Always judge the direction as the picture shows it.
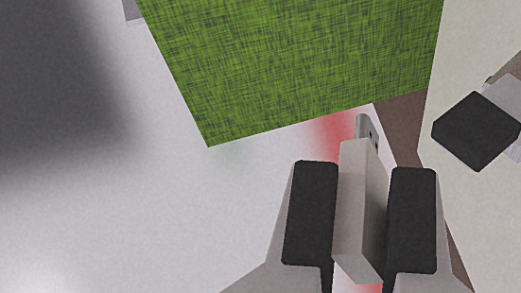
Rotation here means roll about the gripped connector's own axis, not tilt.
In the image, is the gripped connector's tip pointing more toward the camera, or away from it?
away
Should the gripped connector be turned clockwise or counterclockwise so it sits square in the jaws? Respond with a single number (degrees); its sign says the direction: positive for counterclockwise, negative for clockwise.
-19
